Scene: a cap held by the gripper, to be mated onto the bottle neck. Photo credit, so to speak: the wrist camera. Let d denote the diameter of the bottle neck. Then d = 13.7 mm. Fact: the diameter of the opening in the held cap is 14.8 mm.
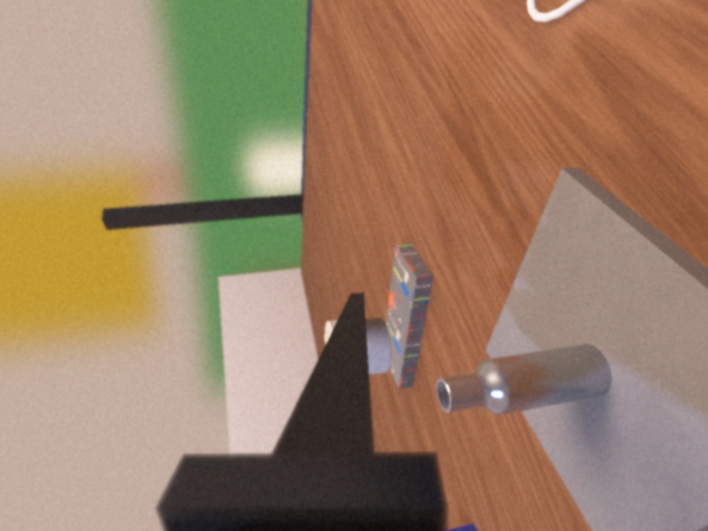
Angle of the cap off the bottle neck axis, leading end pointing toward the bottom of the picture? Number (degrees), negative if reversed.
3

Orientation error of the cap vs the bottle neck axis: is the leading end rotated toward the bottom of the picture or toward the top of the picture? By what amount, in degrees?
3 degrees down

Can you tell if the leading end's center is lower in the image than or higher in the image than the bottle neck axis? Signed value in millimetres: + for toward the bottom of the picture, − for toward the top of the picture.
-20.9

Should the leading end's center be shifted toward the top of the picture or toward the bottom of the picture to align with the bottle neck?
Down

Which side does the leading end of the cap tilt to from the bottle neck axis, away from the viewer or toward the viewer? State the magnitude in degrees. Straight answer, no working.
1 degree away

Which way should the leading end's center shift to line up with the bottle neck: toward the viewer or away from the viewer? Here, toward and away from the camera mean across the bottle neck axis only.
Away

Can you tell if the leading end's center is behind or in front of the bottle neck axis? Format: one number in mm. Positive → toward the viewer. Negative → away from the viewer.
36.6

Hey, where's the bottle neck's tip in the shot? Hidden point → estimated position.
(443, 395)

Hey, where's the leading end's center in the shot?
(382, 344)

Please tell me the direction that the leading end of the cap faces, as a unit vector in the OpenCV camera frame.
[0.98, -0.05, 0.19]

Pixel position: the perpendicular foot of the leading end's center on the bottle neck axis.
(368, 408)

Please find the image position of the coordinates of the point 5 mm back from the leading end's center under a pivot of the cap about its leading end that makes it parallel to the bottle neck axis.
(367, 346)

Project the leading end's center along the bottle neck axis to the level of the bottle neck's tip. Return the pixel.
(471, 331)

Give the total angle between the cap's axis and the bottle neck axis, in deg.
3
